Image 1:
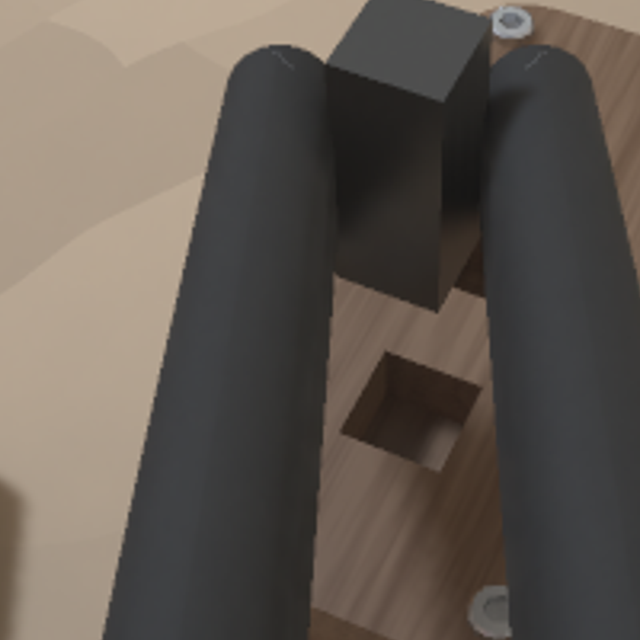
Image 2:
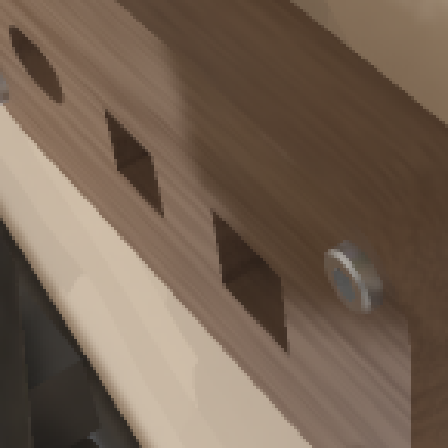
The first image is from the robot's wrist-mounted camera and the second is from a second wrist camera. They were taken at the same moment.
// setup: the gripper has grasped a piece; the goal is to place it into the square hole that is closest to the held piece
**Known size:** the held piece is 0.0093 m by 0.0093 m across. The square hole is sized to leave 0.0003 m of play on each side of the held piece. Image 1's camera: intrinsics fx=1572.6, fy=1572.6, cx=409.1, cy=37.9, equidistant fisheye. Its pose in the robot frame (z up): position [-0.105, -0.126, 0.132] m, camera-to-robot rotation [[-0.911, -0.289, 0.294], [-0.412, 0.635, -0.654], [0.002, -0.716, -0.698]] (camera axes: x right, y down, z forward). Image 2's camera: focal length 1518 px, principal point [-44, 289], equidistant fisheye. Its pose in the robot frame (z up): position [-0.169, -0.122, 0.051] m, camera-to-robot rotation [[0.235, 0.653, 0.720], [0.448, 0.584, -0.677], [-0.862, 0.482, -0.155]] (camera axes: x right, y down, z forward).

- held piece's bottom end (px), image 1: [410, 255]
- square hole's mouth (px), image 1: [411, 409]
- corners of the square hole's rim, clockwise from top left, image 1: [384, 350], [483, 387], [439, 472], [338, 432]
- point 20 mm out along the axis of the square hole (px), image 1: [412, 278]
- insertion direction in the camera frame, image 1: [0.00, 0.72, 0.70]
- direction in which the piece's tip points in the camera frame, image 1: [0.00, 0.72, 0.70]
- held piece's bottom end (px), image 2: [63, 359]
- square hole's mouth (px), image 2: [250, 282]
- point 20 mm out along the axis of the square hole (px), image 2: [46, 403]
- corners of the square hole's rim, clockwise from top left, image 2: [210, 207], [280, 277], [289, 356], [223, 286]
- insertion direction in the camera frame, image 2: [0.86, -0.48, 0.16]
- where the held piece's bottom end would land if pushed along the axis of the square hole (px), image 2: [221, 267]
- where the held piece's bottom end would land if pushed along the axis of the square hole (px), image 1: [409, 360]

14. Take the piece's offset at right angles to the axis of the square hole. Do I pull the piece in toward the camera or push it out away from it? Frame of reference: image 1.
Pull it in toward the camera, 5.5 mm.

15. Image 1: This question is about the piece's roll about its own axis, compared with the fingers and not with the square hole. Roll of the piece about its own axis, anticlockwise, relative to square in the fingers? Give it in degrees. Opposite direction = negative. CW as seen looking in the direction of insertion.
-24

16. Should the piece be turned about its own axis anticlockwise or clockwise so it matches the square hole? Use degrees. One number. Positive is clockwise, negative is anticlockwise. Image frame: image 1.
0

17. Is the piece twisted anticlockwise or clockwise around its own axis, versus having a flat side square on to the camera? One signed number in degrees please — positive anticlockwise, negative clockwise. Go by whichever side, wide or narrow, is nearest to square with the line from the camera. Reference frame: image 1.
-24
